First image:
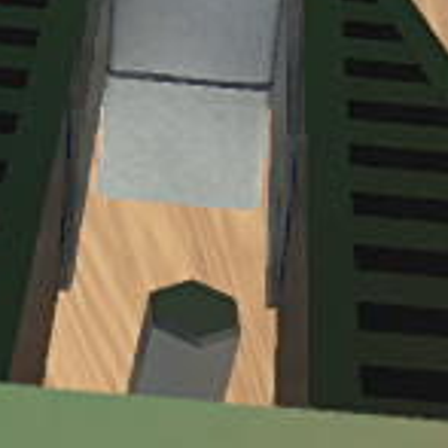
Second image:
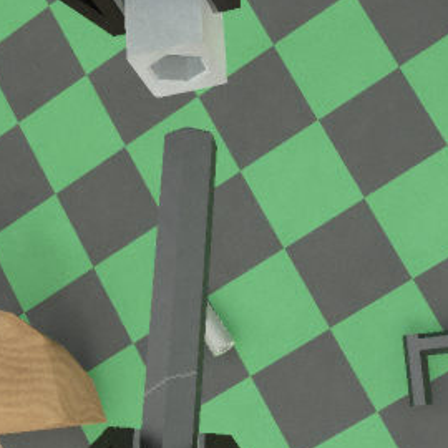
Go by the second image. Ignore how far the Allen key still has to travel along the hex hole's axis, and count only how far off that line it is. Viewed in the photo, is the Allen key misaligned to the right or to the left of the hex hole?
Right
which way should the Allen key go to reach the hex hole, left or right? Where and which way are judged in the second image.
left
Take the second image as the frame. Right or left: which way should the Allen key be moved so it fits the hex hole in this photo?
left
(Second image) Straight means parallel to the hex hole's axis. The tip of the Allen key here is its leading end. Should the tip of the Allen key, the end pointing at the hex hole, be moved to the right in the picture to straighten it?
No
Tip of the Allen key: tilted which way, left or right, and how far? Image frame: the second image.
7° to the right
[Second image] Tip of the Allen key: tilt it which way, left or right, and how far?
7° to the left
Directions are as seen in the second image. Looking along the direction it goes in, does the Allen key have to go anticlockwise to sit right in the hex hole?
Yes
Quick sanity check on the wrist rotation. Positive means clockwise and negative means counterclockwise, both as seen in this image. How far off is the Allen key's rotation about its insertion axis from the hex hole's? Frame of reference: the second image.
7°
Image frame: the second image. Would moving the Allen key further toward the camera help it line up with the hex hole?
No
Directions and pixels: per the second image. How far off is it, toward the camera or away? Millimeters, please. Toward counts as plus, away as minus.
+3 mm
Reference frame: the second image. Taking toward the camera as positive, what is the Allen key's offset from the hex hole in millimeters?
3 mm
